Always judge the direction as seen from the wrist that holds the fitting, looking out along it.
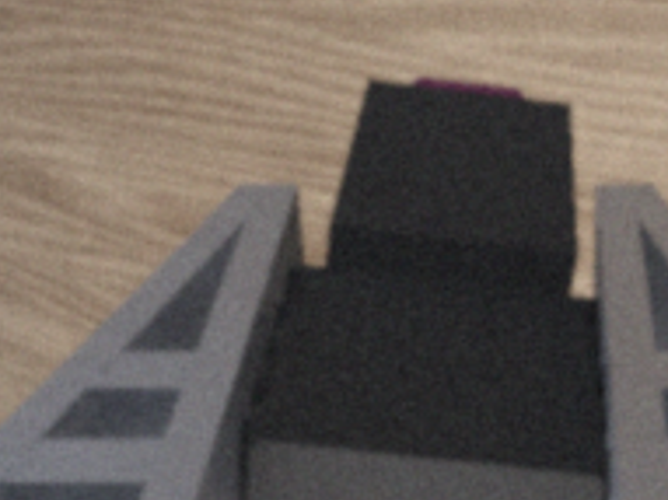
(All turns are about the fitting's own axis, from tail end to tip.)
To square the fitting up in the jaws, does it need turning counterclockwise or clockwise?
counterclockwise
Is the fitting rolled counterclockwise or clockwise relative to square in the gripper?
clockwise
